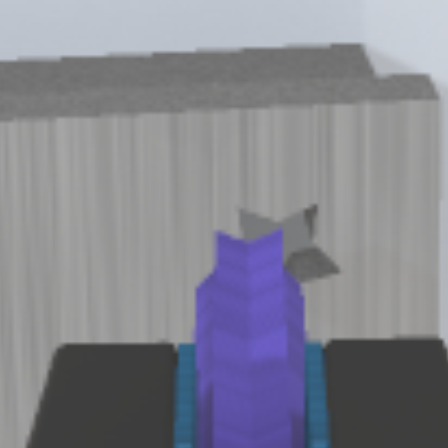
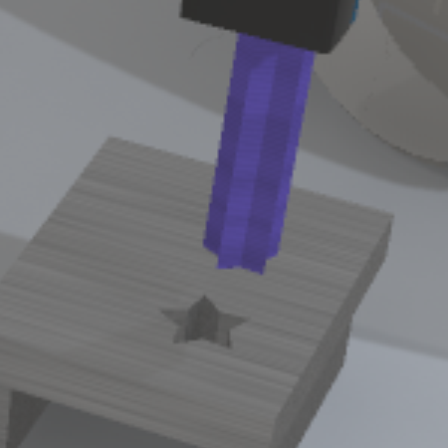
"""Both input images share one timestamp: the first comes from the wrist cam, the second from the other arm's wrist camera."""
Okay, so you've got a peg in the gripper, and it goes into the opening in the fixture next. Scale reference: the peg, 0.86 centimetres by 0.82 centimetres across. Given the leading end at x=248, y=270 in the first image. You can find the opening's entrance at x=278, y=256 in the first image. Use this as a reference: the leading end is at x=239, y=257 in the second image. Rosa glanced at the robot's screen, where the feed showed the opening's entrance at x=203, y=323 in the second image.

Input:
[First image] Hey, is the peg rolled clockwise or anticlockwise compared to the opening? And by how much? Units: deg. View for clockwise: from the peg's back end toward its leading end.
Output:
0 degrees
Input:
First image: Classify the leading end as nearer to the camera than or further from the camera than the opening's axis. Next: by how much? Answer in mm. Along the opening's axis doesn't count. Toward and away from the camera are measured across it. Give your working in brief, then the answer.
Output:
The first image: leading end at x=248, y=270, opening at x=278, y=256
The second image: leading end at x=239, y=257, opening at x=203, y=323
Let g be the gap along the axis, d the offset away from the first image's camera, and s the offset to the right in the first image
s ≈ -2.6 mm
In the first image it looks 0.4 mm out along the axis: 0.4 g + 0.92 d + 0.01 s = 0.4
In the second image it looks 7.9 mm out along the axis: 0.81 g + 0.01 d - 0.58 s = 7.9
Solving: g = 7.9 mm, d = -3.0 mm
Final answer: 3.0 mm nearer
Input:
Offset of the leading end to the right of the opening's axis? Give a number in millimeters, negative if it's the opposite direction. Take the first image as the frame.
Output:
-2.6
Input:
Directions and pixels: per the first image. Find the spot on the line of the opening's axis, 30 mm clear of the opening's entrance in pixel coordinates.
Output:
x=326, y=411
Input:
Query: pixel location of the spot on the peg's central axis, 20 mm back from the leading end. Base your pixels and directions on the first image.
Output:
x=250, y=376
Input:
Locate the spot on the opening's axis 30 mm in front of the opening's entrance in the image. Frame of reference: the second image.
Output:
x=235, y=99
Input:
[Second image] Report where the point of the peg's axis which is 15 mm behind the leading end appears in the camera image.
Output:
x=260, y=139
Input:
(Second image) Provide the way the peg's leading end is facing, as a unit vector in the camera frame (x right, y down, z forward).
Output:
[-0.07, 0.81, 0.58]
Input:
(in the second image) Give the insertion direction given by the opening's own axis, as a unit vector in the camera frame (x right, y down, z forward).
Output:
[-0.03, 0.75, 0.66]
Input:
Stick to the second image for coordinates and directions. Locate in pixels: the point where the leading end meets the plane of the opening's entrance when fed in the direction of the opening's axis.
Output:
x=231, y=313
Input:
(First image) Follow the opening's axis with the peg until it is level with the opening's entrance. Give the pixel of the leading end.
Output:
x=238, y=233
